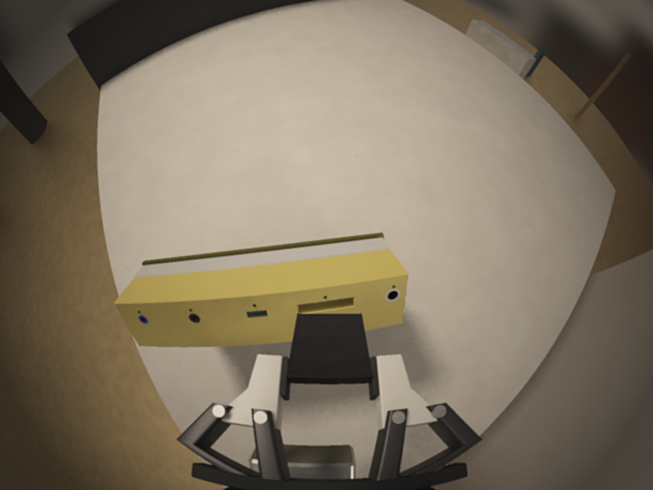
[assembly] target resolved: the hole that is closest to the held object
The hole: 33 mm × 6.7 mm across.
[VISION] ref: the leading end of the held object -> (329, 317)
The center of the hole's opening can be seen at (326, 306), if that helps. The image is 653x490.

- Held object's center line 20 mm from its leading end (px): (329, 345)
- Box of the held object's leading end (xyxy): [297, 313, 361, 320]
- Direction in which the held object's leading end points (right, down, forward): [0.00, -0.34, 0.94]
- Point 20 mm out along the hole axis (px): (331, 329)
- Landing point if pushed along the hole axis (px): (323, 287)
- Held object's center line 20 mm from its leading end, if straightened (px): (336, 347)
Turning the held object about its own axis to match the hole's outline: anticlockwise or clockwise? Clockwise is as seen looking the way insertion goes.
Anticlockwise
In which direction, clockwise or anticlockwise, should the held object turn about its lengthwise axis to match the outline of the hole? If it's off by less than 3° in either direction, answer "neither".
Anticlockwise
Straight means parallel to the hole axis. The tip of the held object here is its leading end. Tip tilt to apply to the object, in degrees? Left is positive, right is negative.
+7°
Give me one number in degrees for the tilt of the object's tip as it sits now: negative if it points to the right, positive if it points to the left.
-7°
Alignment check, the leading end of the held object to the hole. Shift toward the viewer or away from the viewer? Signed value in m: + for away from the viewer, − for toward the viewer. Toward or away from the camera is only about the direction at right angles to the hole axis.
0.0138
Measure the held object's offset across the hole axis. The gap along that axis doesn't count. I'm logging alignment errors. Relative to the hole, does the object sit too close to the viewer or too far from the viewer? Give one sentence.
It sits too close to the viewer.
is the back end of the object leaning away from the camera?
no
